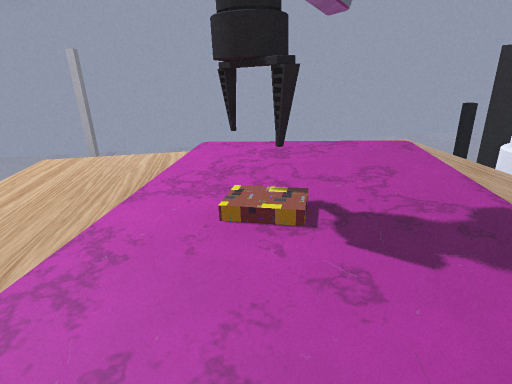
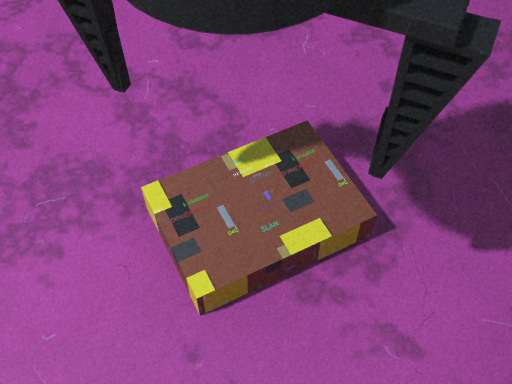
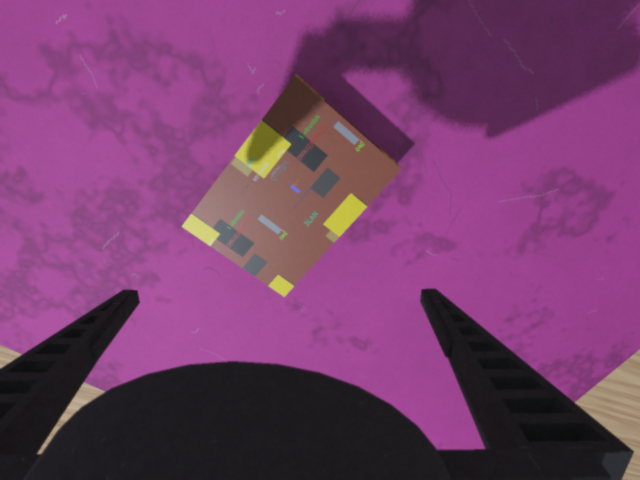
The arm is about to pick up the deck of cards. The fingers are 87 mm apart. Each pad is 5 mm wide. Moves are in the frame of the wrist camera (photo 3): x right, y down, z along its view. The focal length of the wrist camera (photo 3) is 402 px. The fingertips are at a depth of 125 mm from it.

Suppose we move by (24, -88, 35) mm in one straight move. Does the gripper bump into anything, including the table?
No.

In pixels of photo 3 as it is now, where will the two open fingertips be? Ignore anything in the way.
(239, 60) and (458, 61)

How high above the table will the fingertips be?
10 mm
